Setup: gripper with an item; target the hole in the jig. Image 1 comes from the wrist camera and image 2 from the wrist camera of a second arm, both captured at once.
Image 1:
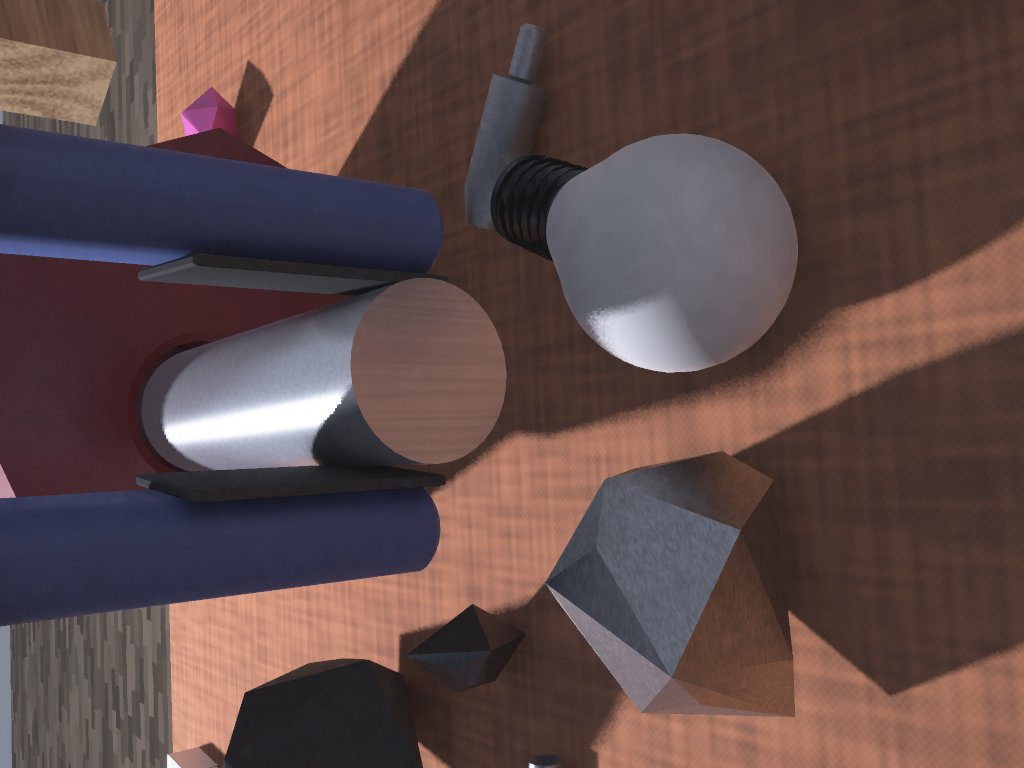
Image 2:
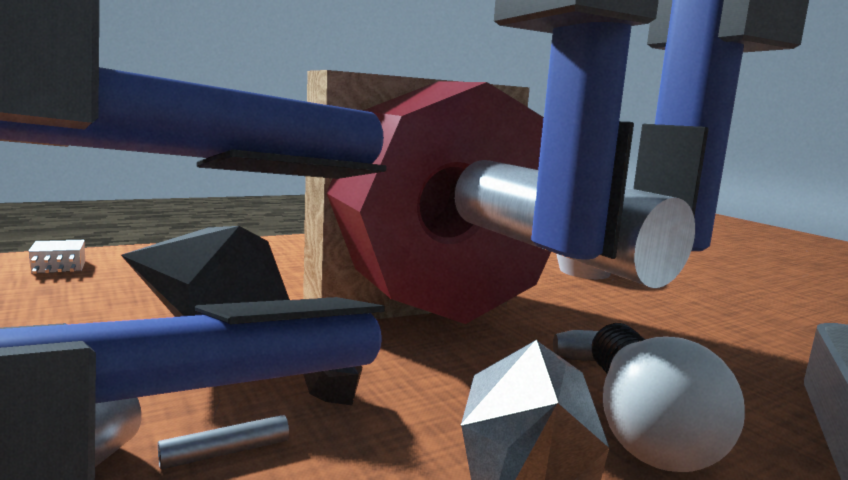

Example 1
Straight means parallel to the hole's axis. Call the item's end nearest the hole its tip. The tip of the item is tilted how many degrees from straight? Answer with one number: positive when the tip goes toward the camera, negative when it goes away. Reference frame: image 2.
+5°
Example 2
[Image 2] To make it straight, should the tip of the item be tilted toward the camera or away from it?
The tip should be tilted 5° away from the camera.
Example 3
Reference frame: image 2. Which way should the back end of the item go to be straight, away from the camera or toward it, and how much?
Toward the camera, 5 degrees.
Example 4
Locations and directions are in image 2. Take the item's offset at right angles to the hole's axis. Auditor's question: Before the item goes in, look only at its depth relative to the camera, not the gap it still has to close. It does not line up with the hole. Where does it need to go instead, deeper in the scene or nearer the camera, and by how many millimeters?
Deeper in the scene, 1.8 mm
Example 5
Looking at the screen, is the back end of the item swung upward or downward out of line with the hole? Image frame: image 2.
upward
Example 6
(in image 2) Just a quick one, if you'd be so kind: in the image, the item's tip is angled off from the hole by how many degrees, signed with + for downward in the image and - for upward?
+2°
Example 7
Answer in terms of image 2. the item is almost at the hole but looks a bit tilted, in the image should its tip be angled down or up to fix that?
its tip should be angled up.
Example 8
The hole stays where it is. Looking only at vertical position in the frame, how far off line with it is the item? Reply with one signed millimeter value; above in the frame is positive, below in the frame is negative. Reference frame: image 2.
+6.8 mm
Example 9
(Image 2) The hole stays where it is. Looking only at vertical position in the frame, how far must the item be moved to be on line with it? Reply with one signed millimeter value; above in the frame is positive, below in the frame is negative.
-6.8 mm
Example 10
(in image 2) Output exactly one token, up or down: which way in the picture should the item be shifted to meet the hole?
down
